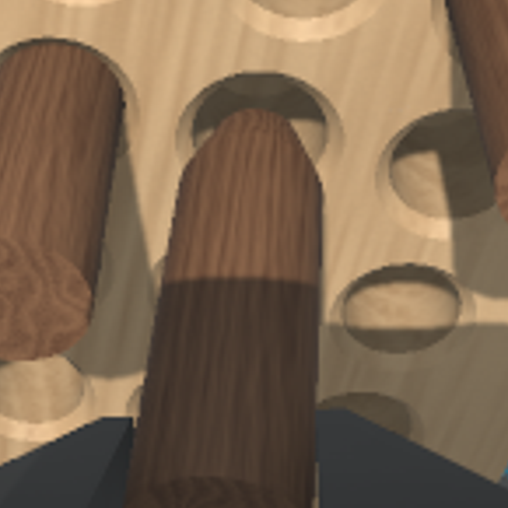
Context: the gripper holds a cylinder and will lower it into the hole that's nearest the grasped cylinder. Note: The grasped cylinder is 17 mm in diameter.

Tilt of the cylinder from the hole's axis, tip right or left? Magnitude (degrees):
right, 3°
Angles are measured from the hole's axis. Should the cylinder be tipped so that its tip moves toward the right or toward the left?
Its tip should move toward the left.
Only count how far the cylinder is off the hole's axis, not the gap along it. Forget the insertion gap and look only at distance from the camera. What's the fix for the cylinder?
Move it away from the camera.
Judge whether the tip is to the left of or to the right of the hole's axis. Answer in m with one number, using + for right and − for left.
-0.0005
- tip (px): [256, 145]
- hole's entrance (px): [259, 143]
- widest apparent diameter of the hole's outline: 138 px
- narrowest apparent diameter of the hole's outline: 112 px
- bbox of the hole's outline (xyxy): [190, 85, 328, 197]
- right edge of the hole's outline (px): [328, 143]
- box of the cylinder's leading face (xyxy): [212, 108, 299, 179]
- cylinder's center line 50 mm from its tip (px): [224, 456]
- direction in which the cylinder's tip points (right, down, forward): [0.02, -0.67, 0.74]
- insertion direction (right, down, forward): [-0.04, -0.67, 0.74]
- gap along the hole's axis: 0.0020 m
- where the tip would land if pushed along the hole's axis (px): [256, 135]
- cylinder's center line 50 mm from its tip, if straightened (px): [256, 456]
